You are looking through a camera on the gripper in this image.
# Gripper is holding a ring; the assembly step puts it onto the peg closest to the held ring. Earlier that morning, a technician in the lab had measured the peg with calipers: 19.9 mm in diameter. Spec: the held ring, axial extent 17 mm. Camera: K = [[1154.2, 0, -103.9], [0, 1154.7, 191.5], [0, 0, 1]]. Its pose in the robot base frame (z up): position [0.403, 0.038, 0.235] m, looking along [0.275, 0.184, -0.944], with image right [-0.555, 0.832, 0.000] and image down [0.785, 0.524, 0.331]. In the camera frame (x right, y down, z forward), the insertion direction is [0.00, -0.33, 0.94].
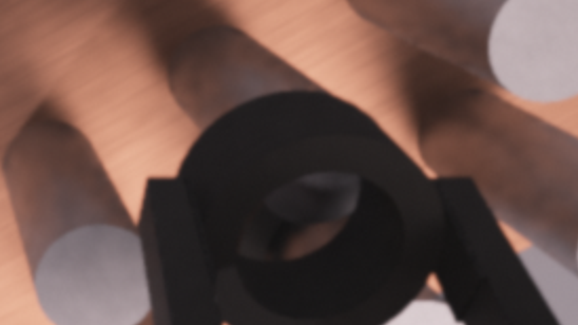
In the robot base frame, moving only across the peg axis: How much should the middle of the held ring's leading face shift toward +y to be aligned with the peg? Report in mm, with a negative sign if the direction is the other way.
4.3
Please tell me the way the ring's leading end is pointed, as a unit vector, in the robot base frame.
[-0.09, -0.06, -0.99]
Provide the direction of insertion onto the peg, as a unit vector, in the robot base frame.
[0.00, 0.00, -1.00]
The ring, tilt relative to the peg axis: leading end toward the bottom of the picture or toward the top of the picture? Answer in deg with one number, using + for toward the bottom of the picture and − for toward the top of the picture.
-6
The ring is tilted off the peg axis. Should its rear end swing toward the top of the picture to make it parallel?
yes
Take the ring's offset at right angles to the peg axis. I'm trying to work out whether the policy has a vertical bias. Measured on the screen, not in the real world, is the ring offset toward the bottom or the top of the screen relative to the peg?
Bottom
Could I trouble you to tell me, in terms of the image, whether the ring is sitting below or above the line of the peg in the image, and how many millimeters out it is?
Below, 2.8 mm
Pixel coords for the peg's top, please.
(318, 164)
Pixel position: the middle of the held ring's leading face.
(282, 194)
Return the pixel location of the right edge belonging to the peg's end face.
(382, 164)
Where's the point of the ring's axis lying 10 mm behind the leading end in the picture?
(303, 224)
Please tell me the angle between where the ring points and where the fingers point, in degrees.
17
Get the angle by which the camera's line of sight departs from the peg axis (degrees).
27
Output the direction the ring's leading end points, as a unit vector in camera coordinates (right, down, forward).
[0.00, -0.43, 0.90]
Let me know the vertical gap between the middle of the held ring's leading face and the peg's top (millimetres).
5.7
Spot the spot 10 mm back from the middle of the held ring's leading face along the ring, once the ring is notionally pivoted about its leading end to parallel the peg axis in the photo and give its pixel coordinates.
(304, 217)
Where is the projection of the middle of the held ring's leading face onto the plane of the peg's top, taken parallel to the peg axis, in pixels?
(270, 182)
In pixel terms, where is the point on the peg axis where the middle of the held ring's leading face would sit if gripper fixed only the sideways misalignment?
(331, 176)
